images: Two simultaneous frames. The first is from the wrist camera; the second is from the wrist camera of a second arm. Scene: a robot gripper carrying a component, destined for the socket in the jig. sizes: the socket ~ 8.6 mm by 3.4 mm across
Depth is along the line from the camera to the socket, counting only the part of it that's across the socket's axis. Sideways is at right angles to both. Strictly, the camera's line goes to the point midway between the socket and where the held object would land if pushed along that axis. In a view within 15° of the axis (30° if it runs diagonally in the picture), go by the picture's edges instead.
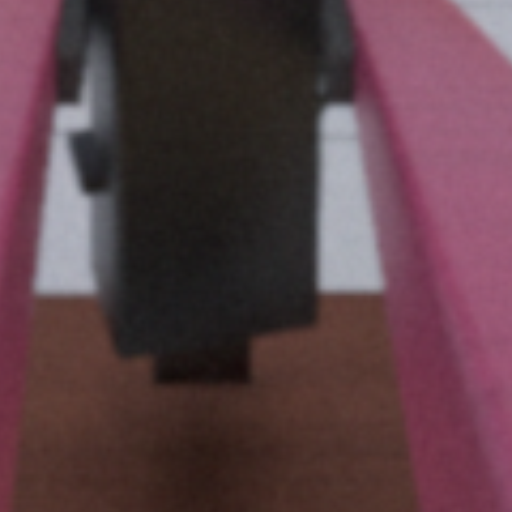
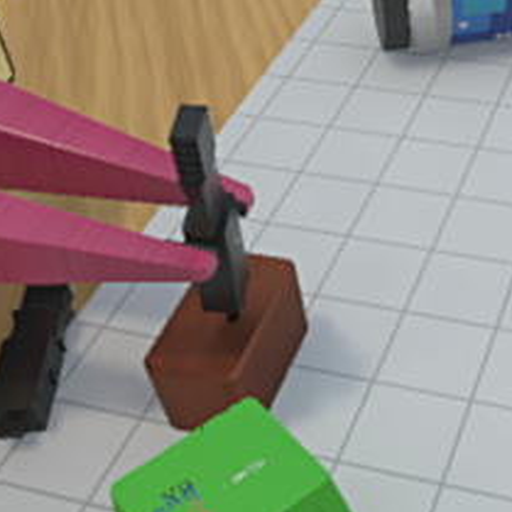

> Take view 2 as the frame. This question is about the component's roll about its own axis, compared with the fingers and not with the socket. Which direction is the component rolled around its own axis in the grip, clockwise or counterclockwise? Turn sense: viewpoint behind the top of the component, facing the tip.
counterclockwise
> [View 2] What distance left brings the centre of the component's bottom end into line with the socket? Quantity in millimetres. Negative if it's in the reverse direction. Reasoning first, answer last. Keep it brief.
Tip at (229, 304), socket at (235, 312)
Gap along the axis ≈ 2.9 mm
Pushed straight in, it lands at (231, 311)
Its miss has a component of 3.7 px left
Scale that way ≈ 3.33 px/mm
Offset = 3.7 / 3.33 = 1.1 mm
Answer: -1.1
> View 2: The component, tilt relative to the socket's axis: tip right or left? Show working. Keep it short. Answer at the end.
Tip at (229, 304)
50 mm back along its center line: (199, 173)
If it were straight, that would be at (187, 169)
The difference has a component of 10.3 px right
At about 3.9 px/mm, that's 10.3 / 3.9 = 2.6 mm
Its top leans asin(2.6 / 50) = 3° that way, so its tip points left
Answer: left
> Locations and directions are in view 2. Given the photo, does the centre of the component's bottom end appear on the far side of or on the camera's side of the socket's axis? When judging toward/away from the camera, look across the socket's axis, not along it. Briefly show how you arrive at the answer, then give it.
View 2: tip at (229, 304), socket at (235, 312)
View 1: tip at (201, 353), socket at (202, 369)
Let g be the gap along the axis, d the offset away from view 2's camera, and s the offset to the right in view 2
s ≈ -1.1 mm
In view 2 it looks 2.6 mm out along the axis: 0.73 g + 0.68 d = 2.6
In view 1 it looks 1.2 mm out along the axis: 0.73 g - 0.39 d + 0.56 s = 1.2
Solving: g = 2.9 mm, d = 0.7 mm
Answer: far side
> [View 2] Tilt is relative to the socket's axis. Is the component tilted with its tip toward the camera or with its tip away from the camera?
It's tilted 3° with its tip away from the camera.
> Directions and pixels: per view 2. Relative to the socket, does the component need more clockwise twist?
Yes.
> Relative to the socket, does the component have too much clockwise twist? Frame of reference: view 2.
No.
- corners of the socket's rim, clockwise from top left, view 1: (152, 354), (251, 353), (253, 384), (151, 385)
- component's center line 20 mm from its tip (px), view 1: (202, 135)
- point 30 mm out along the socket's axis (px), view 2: (212, 237)
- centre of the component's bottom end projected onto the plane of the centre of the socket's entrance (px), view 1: (202, 381)
